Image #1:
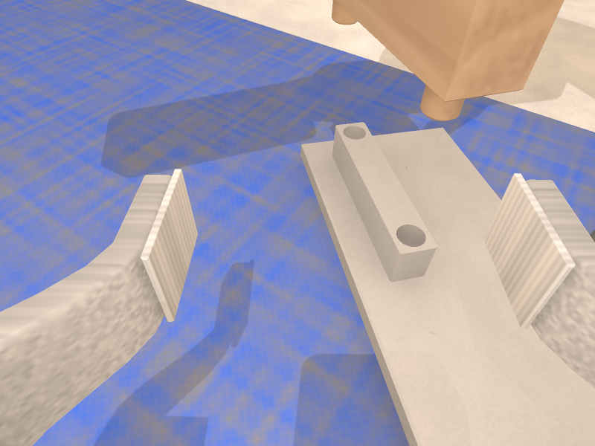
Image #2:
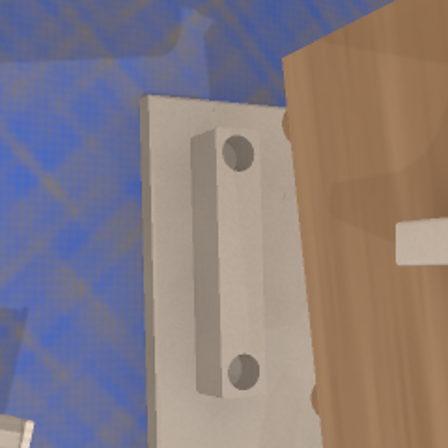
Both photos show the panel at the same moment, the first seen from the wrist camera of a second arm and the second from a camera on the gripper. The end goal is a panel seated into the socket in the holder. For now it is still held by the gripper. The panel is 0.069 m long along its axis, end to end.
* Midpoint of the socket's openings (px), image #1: (379, 177)
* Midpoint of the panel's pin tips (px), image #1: (384, 58)
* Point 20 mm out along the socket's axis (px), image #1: (392, 120)
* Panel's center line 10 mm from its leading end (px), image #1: (393, 11)
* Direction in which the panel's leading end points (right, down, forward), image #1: [-0.03, 0.69, 0.73]
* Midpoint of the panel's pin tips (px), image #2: (312, 262)
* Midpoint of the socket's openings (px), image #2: (241, 262)
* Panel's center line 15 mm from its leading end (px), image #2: (364, 256)
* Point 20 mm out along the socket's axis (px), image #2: (290, 258)
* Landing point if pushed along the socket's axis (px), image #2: (213, 268)
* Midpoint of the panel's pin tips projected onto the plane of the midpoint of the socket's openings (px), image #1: (360, 183)
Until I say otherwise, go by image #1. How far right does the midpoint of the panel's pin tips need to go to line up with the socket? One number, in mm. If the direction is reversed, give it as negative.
5.2
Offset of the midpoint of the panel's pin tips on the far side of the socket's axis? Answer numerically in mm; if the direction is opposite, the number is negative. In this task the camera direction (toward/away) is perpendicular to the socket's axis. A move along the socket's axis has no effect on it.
-4.2
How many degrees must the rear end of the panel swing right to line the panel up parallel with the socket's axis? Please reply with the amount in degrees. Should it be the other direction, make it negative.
1
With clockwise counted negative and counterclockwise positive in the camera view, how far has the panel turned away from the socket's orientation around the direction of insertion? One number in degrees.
+4°
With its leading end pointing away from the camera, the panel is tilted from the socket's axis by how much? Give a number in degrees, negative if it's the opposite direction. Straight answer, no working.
-1
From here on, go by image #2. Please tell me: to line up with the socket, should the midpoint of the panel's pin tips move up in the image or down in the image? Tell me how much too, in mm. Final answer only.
0.9 mm up
